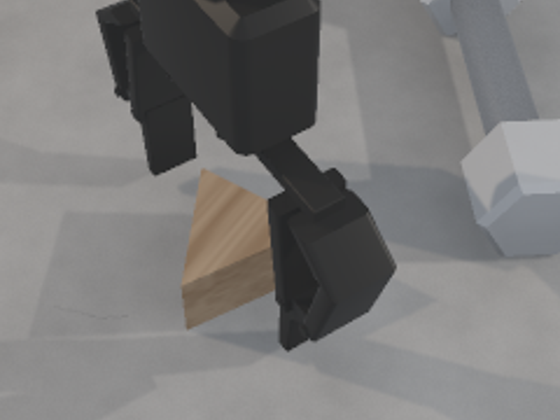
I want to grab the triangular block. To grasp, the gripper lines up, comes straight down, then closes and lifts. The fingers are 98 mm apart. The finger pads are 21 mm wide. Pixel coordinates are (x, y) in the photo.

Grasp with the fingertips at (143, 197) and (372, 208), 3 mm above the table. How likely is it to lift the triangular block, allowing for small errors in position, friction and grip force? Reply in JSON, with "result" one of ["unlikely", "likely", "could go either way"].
{"result": "could go either way"}
